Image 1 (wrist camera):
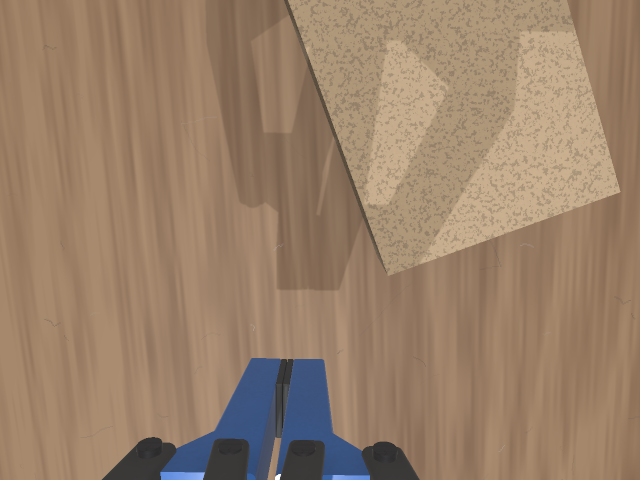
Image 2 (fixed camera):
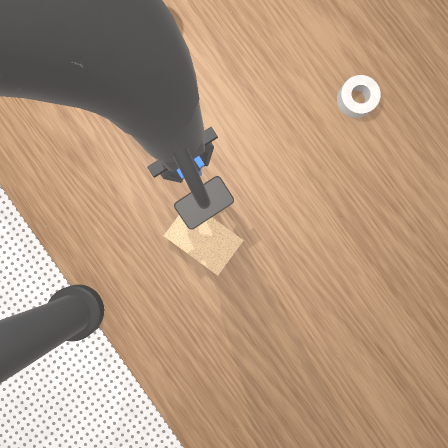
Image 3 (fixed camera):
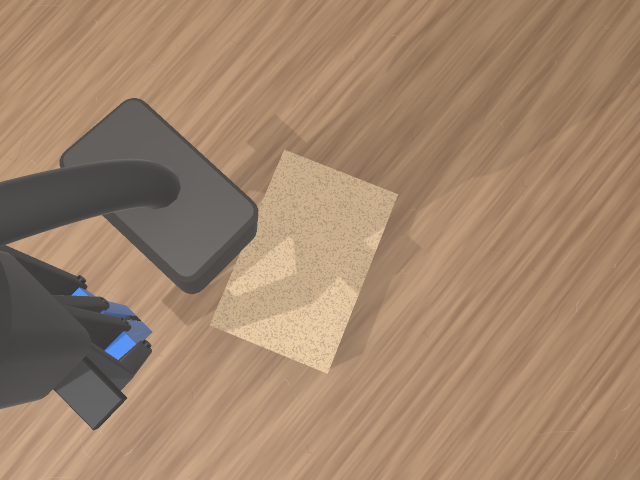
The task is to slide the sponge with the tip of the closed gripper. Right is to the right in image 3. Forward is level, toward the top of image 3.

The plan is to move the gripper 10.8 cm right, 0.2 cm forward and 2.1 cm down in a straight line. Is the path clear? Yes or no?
No
